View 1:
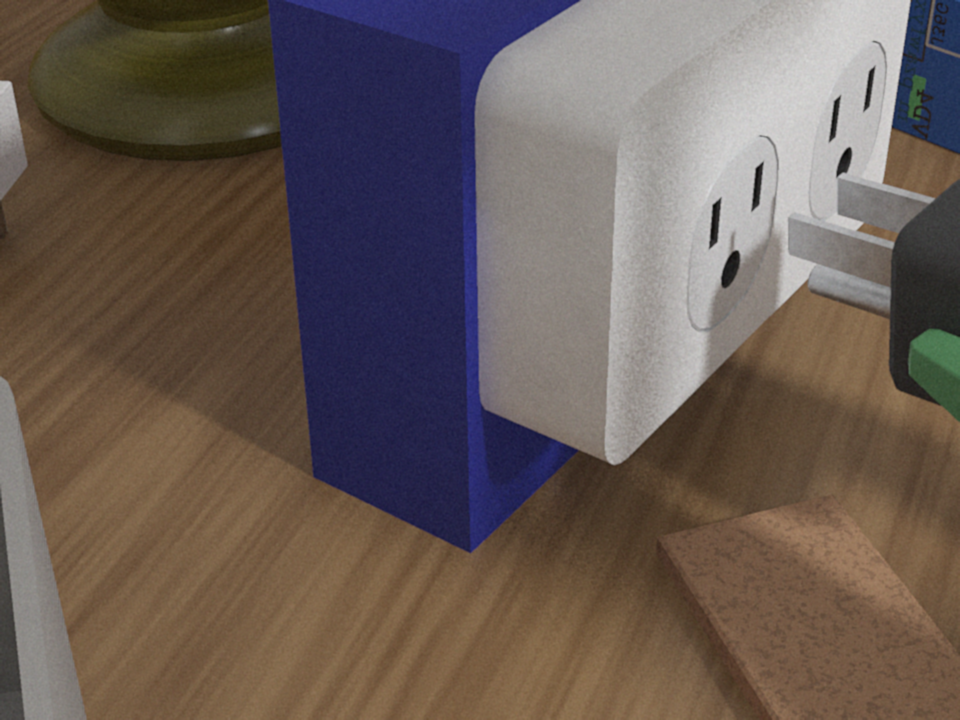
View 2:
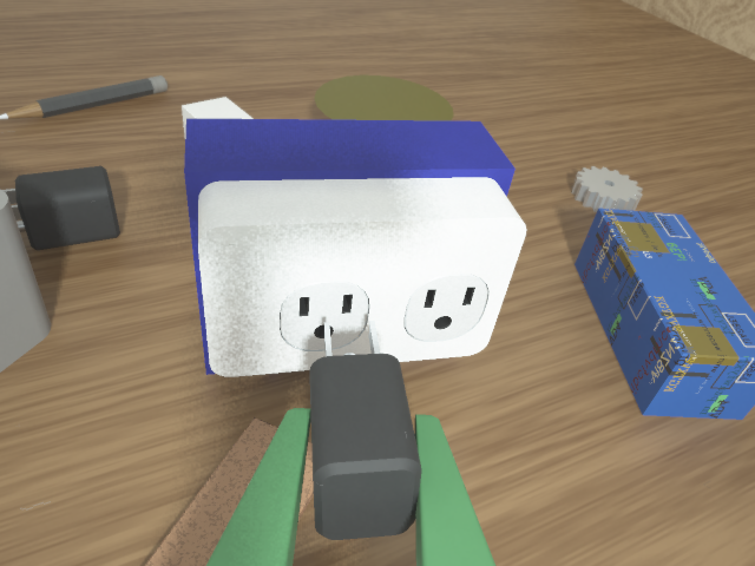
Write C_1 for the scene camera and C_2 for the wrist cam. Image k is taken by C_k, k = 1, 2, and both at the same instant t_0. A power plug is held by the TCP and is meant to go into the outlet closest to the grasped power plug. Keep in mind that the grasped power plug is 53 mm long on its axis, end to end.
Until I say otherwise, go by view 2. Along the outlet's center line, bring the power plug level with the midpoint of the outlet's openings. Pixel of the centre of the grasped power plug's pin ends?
(343, 318)
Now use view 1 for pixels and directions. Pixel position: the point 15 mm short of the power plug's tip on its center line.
(906, 272)
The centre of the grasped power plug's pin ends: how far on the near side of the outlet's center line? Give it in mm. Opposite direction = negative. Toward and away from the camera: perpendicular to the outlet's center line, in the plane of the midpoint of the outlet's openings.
-4.9
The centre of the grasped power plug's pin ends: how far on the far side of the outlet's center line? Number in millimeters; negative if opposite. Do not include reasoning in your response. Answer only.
4.9
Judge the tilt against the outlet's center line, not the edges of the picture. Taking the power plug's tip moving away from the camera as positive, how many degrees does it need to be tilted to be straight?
-8°
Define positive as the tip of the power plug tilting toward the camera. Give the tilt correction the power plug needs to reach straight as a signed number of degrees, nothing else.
8
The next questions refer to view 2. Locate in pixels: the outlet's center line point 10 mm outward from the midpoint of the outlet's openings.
(330, 342)
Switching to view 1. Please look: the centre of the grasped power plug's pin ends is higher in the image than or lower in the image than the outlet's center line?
Higher
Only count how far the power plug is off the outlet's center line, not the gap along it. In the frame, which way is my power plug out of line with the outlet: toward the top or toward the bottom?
top
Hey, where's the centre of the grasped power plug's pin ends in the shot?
(814, 243)
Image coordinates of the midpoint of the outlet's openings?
(733, 235)
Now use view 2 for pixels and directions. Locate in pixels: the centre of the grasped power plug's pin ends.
(349, 342)
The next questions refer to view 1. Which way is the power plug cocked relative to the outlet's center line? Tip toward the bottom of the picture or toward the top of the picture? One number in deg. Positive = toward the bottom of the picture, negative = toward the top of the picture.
1
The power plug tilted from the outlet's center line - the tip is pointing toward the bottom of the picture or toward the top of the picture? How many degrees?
1 degree down
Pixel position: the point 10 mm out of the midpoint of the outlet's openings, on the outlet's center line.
(795, 256)
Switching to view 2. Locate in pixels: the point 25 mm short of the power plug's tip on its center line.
(356, 408)
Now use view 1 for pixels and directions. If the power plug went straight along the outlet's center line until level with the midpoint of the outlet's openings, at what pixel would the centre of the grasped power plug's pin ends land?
(751, 222)
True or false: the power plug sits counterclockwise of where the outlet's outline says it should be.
True.
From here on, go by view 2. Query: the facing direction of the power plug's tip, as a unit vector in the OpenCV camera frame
[-0.11, -0.59, 0.80]
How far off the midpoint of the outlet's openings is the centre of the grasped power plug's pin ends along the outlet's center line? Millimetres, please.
10.2 mm
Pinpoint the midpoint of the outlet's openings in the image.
(324, 317)
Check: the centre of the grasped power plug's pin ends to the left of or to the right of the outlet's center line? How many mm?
5.3 mm right
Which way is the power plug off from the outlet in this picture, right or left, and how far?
Right, 5.3 mm
